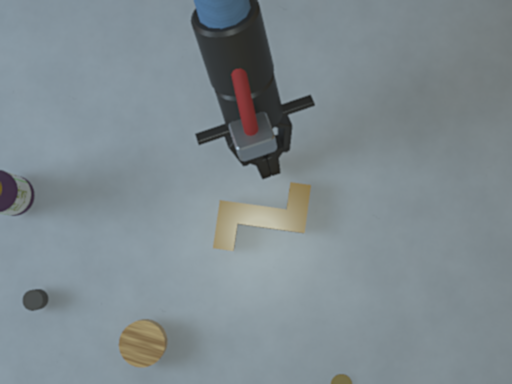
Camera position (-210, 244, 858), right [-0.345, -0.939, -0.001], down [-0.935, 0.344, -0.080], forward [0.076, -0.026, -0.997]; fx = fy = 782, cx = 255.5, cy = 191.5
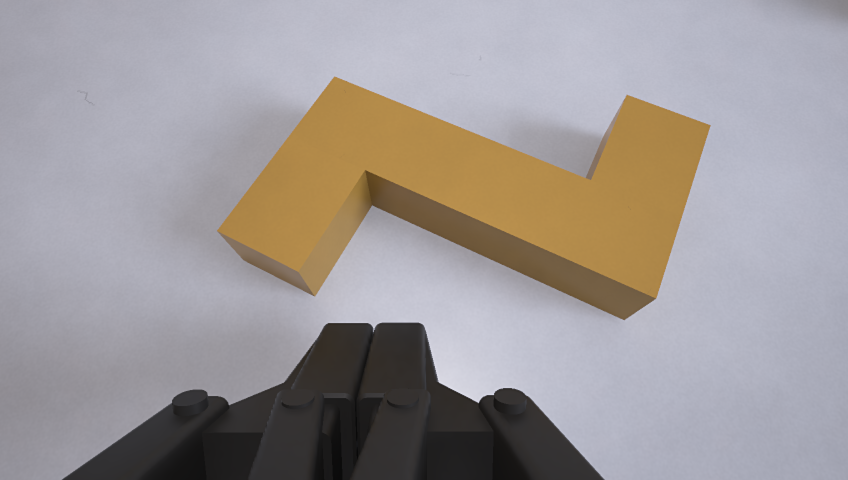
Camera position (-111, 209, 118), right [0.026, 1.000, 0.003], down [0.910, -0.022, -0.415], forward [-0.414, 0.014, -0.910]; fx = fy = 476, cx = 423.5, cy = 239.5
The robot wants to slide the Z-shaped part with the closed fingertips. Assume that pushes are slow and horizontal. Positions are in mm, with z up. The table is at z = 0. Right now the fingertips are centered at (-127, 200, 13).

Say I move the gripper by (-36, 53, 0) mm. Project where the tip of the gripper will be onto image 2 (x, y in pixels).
(591, 219)

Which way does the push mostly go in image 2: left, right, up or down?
right

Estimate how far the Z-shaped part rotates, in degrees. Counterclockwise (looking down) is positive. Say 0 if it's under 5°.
21
